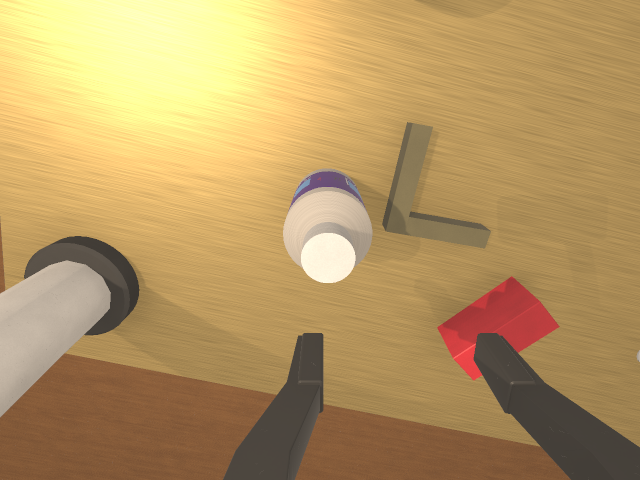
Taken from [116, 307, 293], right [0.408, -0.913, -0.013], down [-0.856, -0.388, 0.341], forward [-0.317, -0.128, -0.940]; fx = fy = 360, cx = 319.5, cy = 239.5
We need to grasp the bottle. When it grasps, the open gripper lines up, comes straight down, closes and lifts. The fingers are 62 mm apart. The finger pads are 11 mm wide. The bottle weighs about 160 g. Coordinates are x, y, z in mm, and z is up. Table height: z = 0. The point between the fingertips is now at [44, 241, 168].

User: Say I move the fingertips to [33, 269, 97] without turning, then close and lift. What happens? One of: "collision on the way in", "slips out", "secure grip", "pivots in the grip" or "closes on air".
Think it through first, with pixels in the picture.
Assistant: Open fingertips: [273, 271] and [378, 271]
Their height above the table: 97 mm
Way in: clear.
The fingers overlap it by 24 mm from their tips.
They meet a corner or a slope.
That's too steep for friction to hold.
Answer: slips out

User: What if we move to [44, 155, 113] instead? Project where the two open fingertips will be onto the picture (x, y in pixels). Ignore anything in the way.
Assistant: [457, 340] and [564, 340]
